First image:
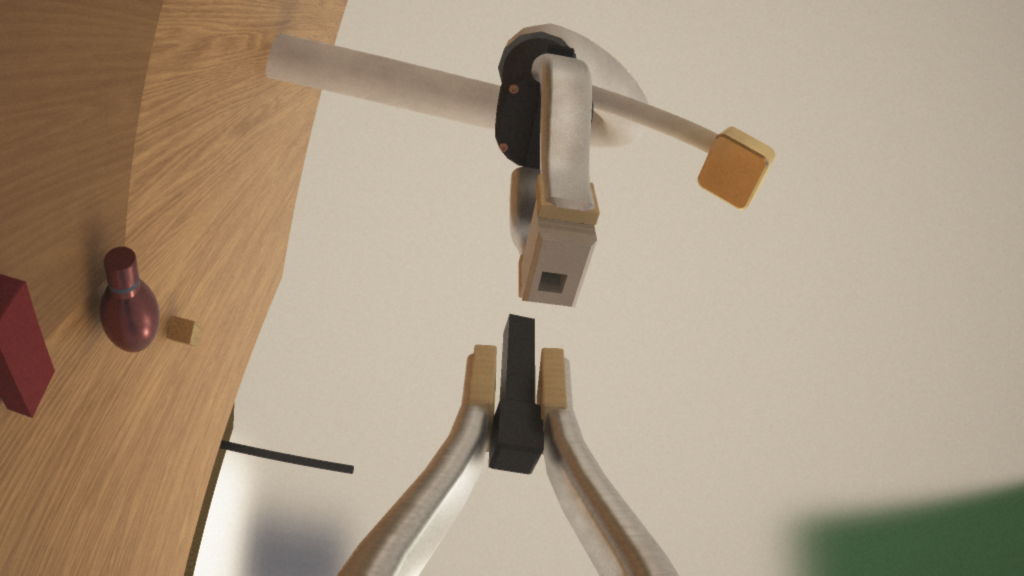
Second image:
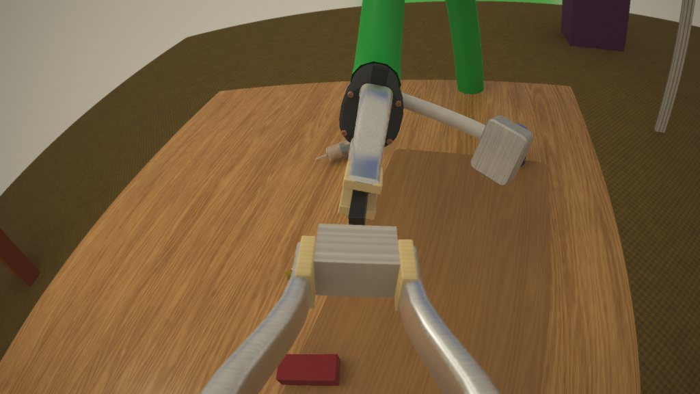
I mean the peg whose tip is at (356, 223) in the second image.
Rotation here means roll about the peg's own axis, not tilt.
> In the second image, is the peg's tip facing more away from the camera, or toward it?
toward
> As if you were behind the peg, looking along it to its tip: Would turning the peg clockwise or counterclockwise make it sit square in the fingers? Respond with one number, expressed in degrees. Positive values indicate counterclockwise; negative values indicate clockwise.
12
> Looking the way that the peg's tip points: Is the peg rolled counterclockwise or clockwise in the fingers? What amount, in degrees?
clockwise, 12 degrees
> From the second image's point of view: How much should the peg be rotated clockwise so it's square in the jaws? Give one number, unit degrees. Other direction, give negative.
12
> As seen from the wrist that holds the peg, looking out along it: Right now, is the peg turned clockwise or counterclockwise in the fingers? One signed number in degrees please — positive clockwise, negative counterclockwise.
12
